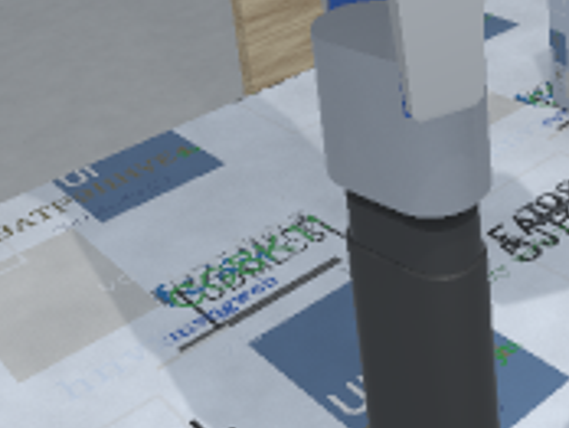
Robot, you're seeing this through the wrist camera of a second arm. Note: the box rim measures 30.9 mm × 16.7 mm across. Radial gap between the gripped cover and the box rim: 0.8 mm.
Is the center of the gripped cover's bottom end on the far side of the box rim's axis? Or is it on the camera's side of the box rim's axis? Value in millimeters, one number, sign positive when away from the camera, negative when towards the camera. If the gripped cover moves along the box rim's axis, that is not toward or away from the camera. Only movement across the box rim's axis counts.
+0.2
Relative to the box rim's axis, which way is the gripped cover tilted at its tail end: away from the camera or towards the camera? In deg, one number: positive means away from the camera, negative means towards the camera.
0
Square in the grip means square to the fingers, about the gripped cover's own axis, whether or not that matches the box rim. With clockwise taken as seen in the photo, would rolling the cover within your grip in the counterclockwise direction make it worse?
Yes
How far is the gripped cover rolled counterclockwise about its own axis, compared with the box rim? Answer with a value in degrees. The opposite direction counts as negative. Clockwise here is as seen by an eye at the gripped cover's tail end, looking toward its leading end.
0
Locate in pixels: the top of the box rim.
(410, 196)
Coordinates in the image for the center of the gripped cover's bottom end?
(407, 175)
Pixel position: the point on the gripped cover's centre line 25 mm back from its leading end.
(397, 66)
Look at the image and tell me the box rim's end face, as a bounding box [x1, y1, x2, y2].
[345, 165, 478, 231]
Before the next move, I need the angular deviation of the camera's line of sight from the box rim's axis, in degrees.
58 degrees
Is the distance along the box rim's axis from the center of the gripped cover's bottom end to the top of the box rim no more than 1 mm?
No
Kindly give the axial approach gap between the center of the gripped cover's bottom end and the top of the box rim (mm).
5.2 mm
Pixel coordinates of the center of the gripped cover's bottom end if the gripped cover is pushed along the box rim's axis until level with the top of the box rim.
(409, 196)
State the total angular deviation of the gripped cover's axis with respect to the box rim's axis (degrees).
0 degrees
